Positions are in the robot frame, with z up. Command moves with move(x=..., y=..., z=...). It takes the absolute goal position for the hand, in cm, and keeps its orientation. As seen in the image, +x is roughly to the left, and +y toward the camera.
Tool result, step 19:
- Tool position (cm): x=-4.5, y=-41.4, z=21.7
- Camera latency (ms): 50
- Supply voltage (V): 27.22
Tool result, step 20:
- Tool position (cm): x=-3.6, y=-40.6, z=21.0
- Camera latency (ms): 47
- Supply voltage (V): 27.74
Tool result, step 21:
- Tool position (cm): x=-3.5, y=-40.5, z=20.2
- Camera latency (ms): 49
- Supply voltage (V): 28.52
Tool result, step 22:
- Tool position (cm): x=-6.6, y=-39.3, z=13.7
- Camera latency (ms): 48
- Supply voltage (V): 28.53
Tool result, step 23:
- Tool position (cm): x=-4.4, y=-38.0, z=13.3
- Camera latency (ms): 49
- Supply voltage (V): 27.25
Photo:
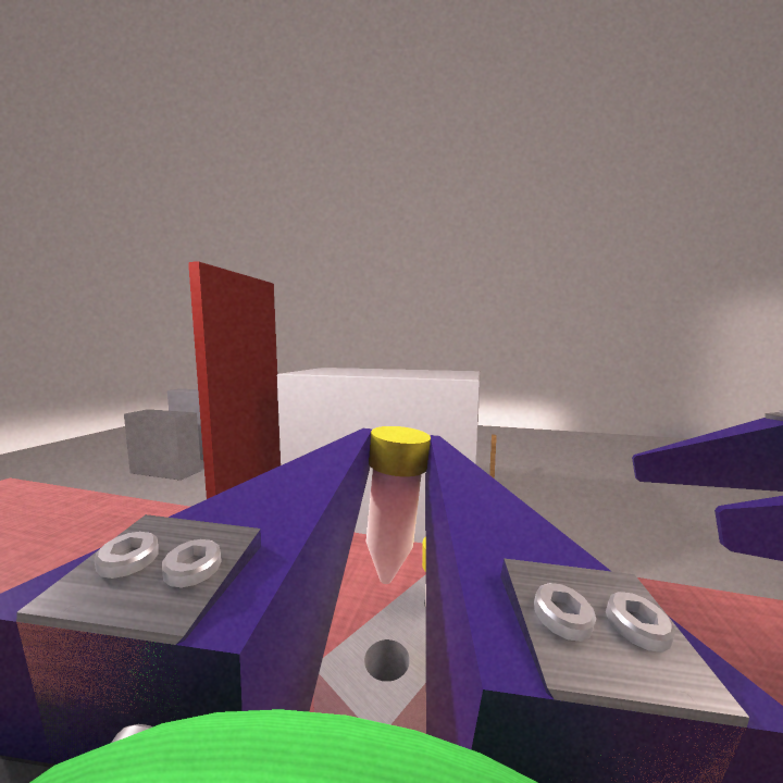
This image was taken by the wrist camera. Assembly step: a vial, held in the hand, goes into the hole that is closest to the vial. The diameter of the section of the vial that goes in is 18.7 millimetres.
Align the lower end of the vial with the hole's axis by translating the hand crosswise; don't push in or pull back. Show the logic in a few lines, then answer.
Now at x=-4.4, y=-38.0, z=13.3
Move by x=-0.1, y=-0.4, z=0.0
x: -4.4 - 0.1 = -4.5
y: -38.0 - 0.4 = -38.4
z: 13.3 + 0.0 = 13.3
So: move(x=-4.5, y=-38.4, z=13.3)

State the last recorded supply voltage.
27.25 V
